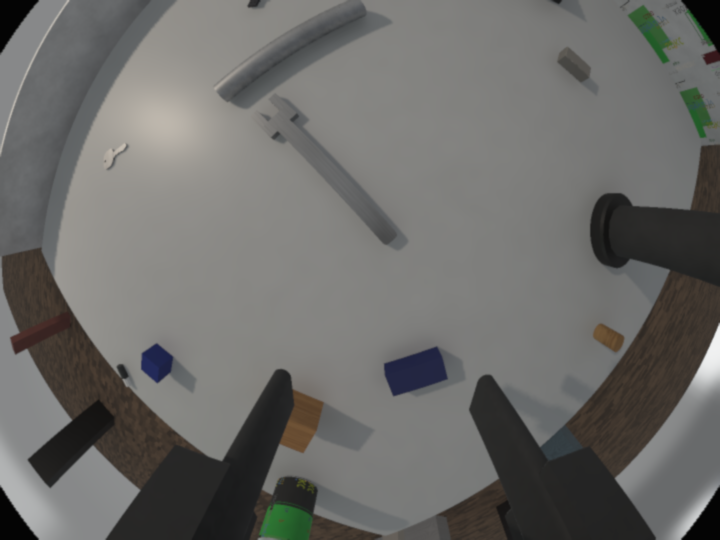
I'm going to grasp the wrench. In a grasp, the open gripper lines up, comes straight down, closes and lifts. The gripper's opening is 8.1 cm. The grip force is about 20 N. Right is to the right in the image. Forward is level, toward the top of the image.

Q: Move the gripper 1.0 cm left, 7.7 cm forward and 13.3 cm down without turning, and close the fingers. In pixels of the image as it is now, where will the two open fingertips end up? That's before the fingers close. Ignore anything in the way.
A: [320, 213] and [414, 217]

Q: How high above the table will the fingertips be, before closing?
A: 0.5 cm

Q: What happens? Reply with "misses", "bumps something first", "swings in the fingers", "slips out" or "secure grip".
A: secure grip
